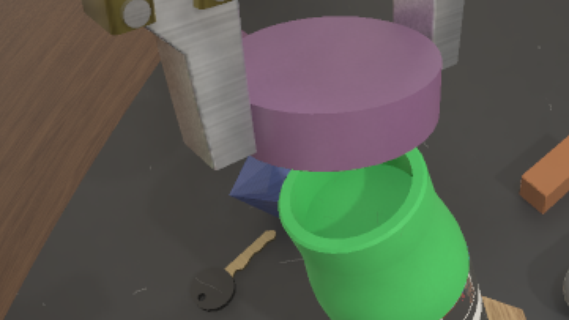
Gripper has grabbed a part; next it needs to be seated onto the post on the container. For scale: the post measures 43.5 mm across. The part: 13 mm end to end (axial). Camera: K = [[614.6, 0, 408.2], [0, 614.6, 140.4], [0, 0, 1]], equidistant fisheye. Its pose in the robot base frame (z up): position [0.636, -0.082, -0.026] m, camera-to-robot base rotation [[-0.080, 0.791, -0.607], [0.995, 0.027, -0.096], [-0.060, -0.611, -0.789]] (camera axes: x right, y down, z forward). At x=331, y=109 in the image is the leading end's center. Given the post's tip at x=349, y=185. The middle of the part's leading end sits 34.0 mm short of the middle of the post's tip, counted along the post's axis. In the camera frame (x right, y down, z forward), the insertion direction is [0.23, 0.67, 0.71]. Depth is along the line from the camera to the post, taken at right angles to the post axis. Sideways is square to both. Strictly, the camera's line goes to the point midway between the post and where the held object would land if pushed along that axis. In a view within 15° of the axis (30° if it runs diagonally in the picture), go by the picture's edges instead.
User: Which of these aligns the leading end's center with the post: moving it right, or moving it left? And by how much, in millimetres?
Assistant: 3.9 mm left

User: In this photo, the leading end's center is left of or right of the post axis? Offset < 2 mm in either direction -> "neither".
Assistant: right

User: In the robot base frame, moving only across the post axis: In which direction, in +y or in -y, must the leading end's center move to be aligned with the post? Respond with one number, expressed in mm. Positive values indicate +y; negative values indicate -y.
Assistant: -7.1

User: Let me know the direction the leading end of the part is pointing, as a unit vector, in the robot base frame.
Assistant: [0.34, -0.05, -0.94]

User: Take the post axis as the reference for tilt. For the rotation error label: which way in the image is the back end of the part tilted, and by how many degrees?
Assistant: Right, 18°

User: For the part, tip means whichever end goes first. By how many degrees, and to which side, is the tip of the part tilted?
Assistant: 18° to the left

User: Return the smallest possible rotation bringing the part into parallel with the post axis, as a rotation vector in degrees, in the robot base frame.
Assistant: [13, 15, 4]

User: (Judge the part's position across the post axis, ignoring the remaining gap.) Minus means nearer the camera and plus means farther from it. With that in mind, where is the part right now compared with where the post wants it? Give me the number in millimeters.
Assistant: -8.3 mm

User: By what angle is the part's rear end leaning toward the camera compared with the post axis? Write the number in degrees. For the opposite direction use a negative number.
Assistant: -8

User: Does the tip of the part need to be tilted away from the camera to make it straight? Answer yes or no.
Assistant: yes

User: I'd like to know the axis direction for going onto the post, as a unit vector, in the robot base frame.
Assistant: [0.08, 0.18, -0.98]
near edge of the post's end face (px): x=374, y=239
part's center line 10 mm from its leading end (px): x=329, y=70
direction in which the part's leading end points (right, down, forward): [-0.02, 0.84, 0.54]
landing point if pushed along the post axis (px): x=372, y=199
